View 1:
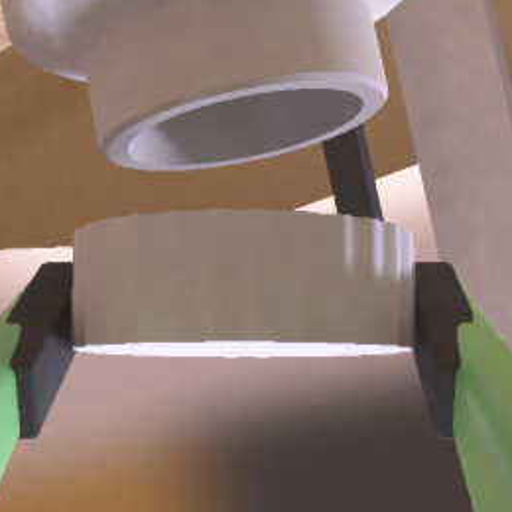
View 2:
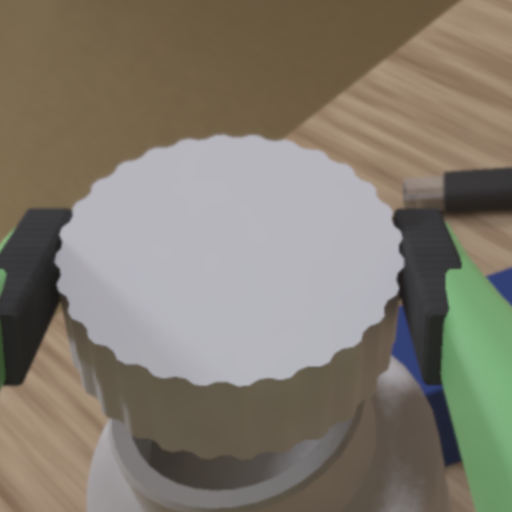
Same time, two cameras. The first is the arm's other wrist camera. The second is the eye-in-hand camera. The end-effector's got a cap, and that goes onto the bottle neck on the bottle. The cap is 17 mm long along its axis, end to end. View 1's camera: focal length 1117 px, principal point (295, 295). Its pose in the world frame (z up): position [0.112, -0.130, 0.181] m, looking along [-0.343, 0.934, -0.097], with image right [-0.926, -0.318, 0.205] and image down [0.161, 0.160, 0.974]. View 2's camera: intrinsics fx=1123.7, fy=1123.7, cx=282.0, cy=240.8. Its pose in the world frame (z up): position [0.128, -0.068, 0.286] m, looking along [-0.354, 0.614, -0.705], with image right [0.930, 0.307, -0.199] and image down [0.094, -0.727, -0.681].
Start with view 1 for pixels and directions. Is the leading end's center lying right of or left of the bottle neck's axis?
left

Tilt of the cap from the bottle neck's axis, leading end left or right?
right

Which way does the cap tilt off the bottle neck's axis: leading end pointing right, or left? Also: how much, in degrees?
right, 12 degrees

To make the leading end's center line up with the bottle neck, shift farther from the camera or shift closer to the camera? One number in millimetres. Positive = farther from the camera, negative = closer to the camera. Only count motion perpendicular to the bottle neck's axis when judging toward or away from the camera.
-2

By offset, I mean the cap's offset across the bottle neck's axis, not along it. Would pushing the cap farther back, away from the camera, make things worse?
Yes

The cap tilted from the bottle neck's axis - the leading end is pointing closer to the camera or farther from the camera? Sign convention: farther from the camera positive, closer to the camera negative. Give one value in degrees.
0
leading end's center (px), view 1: (244, 237)
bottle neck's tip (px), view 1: (246, 129)
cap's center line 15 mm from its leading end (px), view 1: (244, 336)
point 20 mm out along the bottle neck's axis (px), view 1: (273, 258)
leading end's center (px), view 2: (233, 322)
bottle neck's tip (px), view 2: (233, 395)
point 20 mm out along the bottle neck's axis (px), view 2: (203, 319)
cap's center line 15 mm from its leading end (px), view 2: (230, 256)
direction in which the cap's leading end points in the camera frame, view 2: [0.00, 0.70, 0.71]
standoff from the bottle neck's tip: 16 mm
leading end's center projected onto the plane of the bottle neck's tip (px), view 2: (254, 381)
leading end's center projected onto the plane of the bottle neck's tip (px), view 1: (224, 138)
